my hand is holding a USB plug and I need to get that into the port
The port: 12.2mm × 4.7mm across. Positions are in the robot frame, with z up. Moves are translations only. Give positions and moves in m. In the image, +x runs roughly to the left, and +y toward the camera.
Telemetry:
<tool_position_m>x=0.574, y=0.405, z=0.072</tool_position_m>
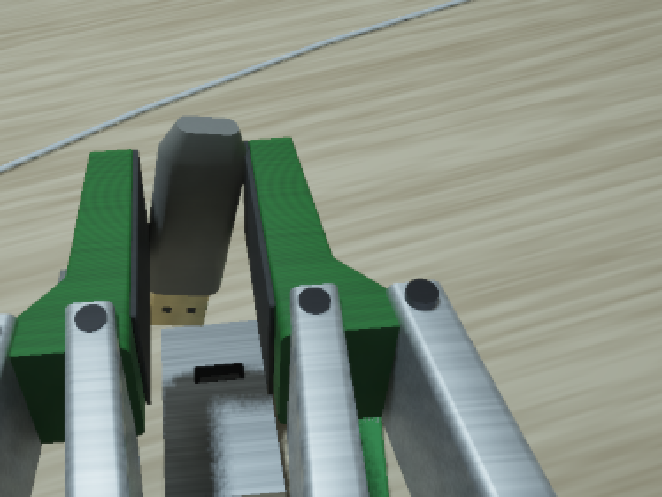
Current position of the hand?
x=0.574, y=0.405, z=0.072
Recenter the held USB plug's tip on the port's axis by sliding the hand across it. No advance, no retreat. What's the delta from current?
x=-0.008, y=0.000, z=0.000
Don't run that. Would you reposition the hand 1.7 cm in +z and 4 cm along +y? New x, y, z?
x=0.574, y=0.445, z=0.089
